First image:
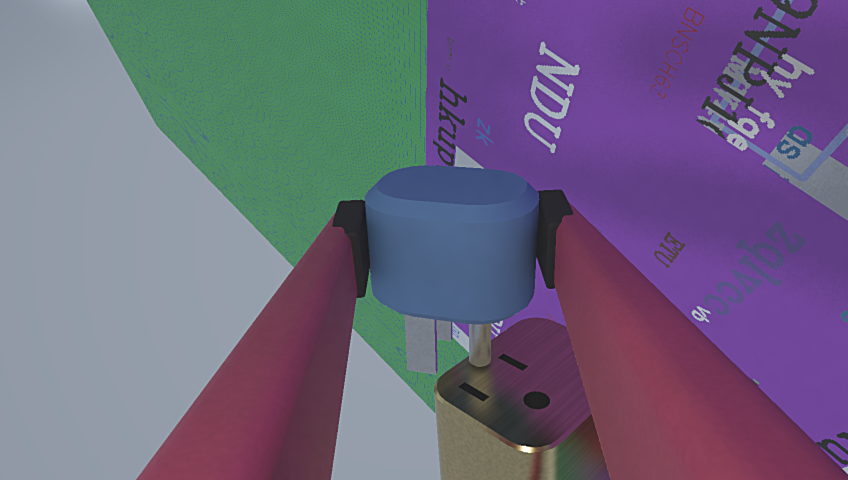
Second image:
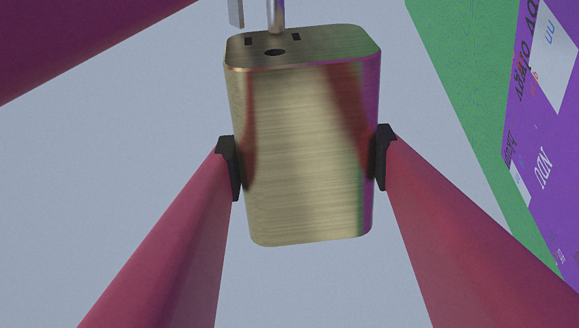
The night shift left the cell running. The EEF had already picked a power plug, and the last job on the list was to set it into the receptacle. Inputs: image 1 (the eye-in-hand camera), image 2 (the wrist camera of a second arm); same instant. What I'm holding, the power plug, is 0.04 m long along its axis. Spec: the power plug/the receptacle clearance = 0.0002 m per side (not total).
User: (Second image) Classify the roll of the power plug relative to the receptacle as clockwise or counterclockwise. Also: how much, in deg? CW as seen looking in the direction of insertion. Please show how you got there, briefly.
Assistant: Across its tip, its midline runs from (243, 31) to (286, 22)
Matched to the receptacle, that would run from (240, 28) to (290, 25)
So it's rolled about 29° counterclockwise
Final answer: Counterclockwise, 29 degrees
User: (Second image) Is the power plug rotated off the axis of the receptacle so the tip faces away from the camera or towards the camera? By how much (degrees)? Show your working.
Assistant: If it were straight, the power plug would be seen about 75° from end-on
It's seen about 75° from end-on
Its back end leans 75 - 75 = 0°
Final answer: 0 degrees
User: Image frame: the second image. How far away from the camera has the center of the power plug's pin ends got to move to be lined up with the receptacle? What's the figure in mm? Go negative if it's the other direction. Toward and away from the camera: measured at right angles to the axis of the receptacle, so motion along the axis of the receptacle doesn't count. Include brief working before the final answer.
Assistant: The second image: tip at (265, 27), receptacle at (273, 44)
The first image: tip at (453, 357), receptacle at (513, 387)
Let g be the gap along the axis, d the offset away from the second image's camera, and s the offset to the right in the second image
s ≈ -1.7 mm
In the second image it looks 5.0 mm out along the axis: 0.95 g + 0.3 d = 5.0
In the first image it looks -13.0 mm across the axis (right is positive): -0.77 d + 0.64 s = -13.0
Solving: g = 0.4 mm, d = 15.5 mm
Final answer: -15.5
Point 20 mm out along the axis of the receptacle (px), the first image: (513, 304)
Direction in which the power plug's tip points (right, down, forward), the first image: [0.03, 0.91, 0.42]
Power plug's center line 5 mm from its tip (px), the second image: (264, 8)
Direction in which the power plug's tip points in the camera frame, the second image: [0.02, 0.84, 0.54]
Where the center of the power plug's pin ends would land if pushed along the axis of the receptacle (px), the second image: (265, 28)
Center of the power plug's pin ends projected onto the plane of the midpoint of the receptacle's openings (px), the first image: (453, 359)
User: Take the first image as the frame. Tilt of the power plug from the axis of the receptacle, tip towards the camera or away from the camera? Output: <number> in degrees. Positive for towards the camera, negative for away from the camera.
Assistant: 2
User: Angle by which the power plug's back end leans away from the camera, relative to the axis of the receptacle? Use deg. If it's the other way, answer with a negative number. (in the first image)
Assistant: 2
